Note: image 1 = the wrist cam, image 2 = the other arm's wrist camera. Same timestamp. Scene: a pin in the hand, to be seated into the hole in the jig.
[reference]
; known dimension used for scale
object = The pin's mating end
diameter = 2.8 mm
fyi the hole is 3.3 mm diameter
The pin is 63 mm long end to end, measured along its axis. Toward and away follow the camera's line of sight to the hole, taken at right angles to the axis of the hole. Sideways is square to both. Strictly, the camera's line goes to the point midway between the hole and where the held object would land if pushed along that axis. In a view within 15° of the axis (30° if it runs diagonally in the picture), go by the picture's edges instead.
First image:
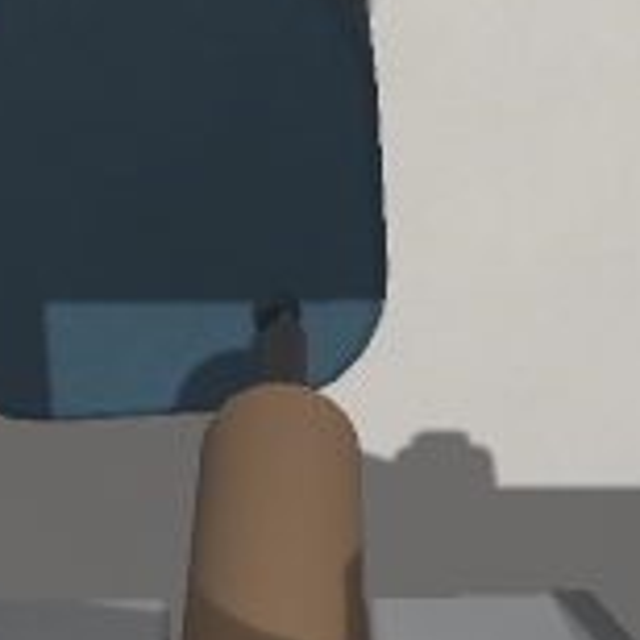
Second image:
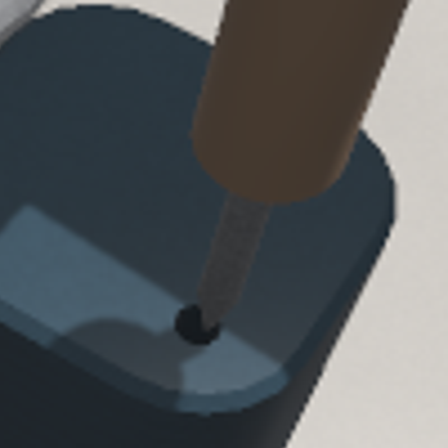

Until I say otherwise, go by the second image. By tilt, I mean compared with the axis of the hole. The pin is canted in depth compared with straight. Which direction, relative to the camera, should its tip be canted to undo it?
Toward the camera
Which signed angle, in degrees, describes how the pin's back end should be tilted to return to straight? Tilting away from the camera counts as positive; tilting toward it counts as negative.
+1.7°
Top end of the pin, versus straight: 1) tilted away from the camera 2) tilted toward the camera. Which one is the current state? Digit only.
2
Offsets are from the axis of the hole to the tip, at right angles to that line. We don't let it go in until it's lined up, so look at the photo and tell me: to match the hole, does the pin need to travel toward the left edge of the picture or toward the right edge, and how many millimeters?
Toward the left edge, 1 mm
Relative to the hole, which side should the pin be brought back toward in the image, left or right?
Left
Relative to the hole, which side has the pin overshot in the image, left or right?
Right
